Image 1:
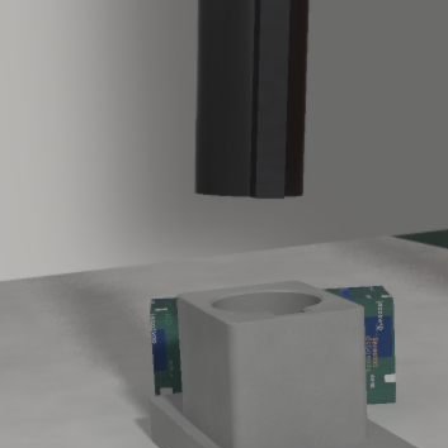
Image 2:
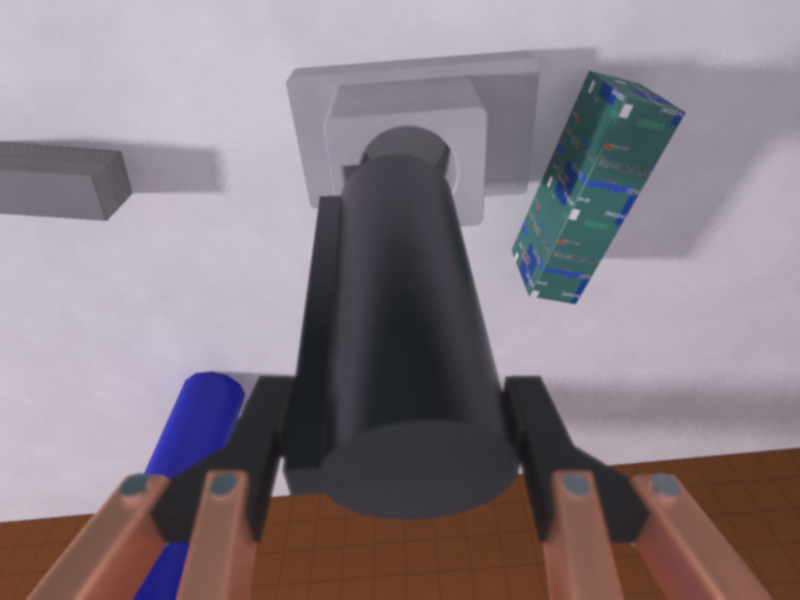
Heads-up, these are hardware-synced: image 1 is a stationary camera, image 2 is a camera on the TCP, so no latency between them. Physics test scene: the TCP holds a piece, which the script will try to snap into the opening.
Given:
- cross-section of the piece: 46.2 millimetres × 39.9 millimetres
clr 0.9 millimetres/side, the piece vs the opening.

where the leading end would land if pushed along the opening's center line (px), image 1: (253, 304)
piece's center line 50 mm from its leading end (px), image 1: (252, 55)
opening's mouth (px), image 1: (266, 300)

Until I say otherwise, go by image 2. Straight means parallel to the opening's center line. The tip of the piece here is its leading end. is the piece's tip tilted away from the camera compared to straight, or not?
no

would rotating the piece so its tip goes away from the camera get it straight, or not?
yes

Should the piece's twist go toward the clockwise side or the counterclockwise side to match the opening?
counterclockwise

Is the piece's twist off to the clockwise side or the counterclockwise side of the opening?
clockwise
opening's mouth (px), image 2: (408, 176)
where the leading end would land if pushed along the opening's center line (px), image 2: (395, 161)

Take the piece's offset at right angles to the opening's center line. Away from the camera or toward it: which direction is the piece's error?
Toward the camera.
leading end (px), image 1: (248, 193)
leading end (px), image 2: (396, 207)
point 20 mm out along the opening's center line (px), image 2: (410, 197)
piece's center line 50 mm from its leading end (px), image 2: (404, 304)

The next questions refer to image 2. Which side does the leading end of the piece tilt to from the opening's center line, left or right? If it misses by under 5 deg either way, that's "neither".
neither

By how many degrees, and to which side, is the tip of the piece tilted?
2° to the left

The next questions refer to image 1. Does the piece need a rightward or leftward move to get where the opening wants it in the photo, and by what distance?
Rightward, 4.8 mm

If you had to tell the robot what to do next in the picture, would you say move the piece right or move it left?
I'd say move it right.
